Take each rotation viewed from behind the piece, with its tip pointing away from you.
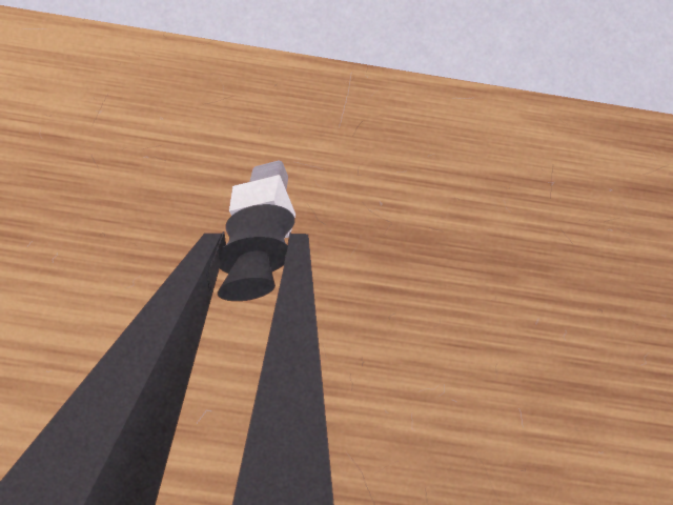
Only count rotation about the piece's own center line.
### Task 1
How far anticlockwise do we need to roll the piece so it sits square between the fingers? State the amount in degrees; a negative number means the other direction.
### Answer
-16
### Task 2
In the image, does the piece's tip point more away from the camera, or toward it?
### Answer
Away
